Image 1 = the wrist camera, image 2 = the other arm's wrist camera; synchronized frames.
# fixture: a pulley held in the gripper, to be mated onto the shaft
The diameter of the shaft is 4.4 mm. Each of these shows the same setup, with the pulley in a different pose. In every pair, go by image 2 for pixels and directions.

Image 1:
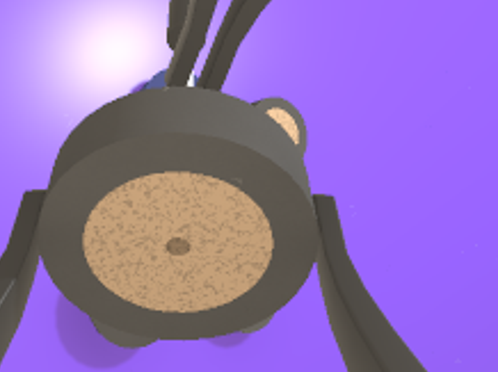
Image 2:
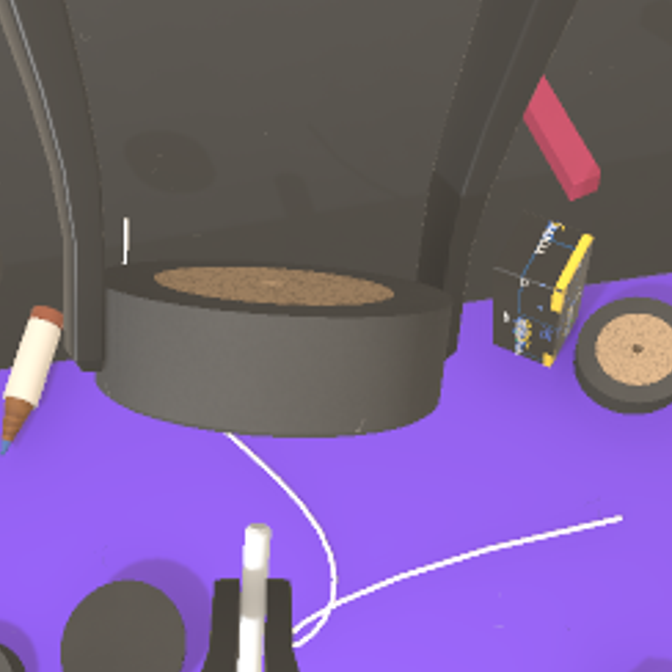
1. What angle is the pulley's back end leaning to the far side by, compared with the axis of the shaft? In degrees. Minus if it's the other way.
0
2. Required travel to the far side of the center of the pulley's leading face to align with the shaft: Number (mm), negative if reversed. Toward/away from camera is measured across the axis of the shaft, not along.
0.0
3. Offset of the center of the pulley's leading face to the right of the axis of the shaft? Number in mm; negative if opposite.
0.0
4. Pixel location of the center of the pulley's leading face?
(267, 386)
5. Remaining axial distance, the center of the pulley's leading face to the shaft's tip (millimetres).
24.3 mm

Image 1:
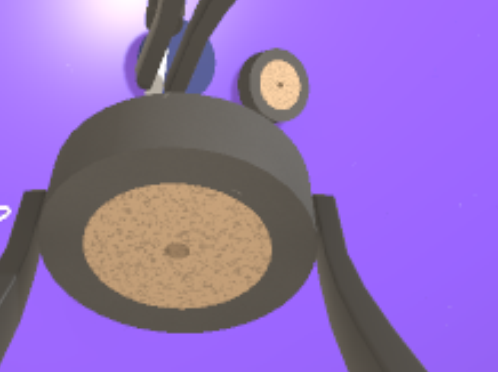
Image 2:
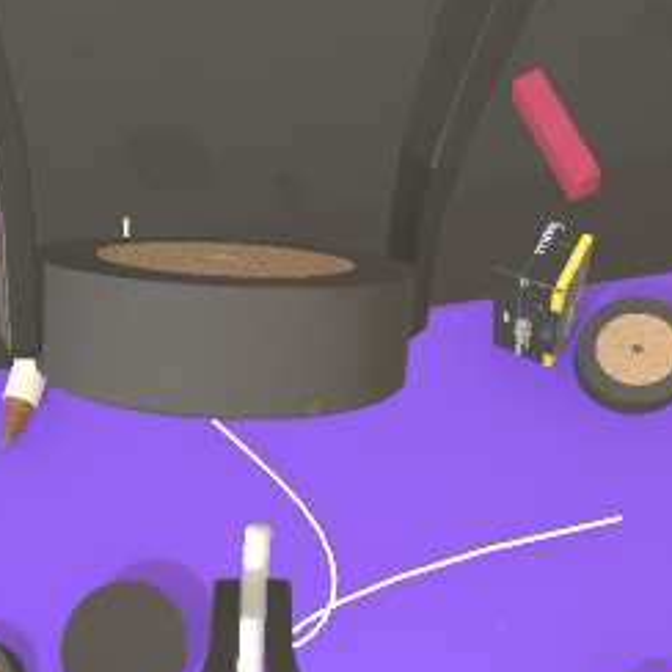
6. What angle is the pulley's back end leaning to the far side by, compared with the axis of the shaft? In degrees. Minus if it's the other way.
0
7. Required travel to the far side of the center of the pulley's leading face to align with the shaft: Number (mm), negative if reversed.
7.8
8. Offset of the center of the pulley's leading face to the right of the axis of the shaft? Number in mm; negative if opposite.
-7.1
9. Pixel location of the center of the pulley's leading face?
(222, 368)
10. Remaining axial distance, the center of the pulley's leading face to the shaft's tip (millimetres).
28.7 mm

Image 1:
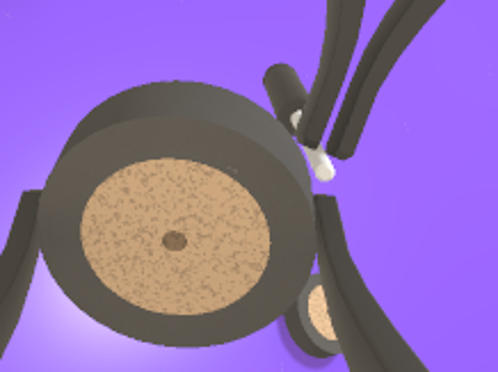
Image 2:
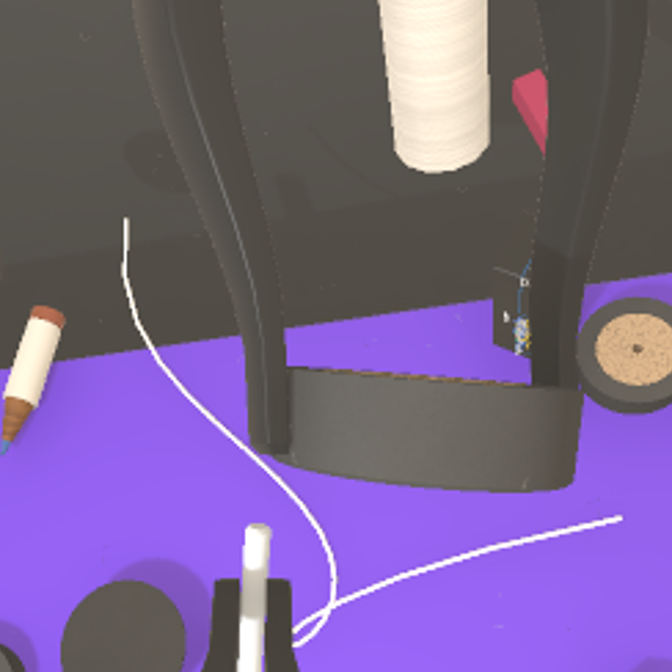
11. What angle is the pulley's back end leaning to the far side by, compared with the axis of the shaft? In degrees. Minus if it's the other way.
12
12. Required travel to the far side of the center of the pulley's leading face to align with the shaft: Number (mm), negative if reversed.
-16.8
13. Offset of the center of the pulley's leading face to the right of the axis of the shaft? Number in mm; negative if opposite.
26.5
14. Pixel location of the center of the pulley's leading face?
(416, 467)
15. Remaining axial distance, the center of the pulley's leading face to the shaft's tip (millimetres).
7.4 mm
